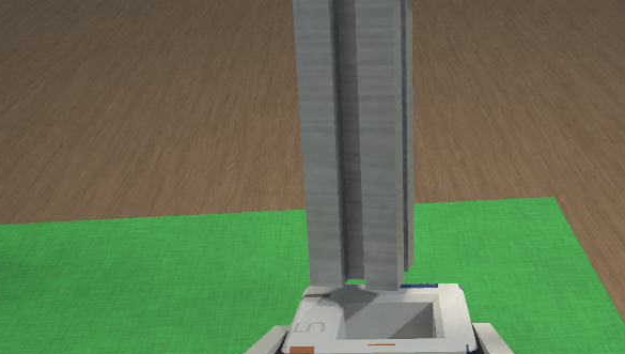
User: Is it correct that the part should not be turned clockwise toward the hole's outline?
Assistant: Yes
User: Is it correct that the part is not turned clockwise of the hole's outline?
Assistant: No
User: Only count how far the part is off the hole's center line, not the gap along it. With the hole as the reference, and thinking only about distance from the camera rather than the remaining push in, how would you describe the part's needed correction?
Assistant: Closer to the camera
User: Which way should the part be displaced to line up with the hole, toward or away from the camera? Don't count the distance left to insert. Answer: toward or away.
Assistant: toward
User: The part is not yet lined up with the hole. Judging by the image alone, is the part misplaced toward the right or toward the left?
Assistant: Toward the left
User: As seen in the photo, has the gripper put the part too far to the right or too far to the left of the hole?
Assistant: It has put it too far to the left.
